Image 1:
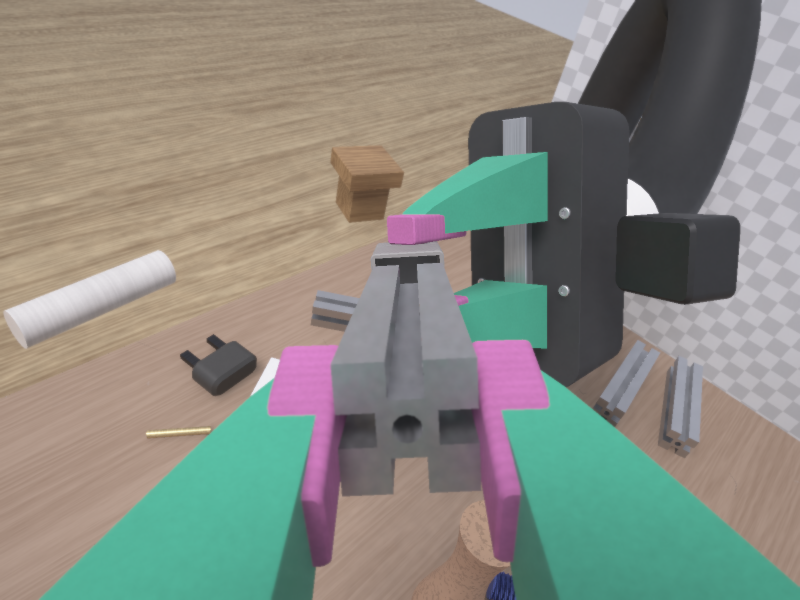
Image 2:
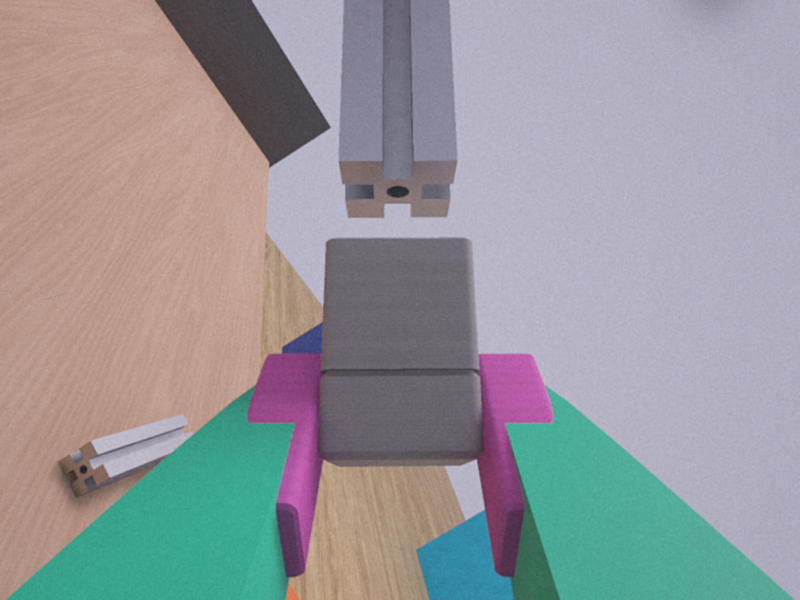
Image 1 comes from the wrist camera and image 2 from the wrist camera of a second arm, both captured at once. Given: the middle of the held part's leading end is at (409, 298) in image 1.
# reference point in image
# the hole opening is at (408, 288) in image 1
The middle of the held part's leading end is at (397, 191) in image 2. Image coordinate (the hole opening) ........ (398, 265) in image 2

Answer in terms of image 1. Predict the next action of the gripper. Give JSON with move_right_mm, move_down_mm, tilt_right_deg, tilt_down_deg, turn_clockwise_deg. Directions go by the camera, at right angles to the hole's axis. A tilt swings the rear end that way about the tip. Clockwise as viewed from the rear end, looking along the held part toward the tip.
{"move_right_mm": -0.2, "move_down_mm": 0.0, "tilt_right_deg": 1, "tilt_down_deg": 0, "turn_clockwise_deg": 0}

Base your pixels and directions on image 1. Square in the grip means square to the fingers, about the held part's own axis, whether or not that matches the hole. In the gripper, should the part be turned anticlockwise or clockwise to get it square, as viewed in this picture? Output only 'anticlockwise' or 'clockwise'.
clockwise

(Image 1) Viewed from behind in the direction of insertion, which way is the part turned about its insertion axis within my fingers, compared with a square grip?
Anticlockwise
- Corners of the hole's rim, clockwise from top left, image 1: (374, 258), (439, 255), (442, 317), (379, 321)
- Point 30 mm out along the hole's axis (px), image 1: (409, 310)
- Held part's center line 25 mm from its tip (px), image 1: (409, 318)
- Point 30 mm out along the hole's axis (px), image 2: (397, 122)
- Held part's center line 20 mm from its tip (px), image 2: (397, 102)
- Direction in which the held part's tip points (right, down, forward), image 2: [0.01, 0.94, -0.34]
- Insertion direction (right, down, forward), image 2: [0.01, 0.94, -0.33]
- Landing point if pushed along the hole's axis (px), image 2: (398, 264)
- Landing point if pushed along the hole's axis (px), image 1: (409, 288)
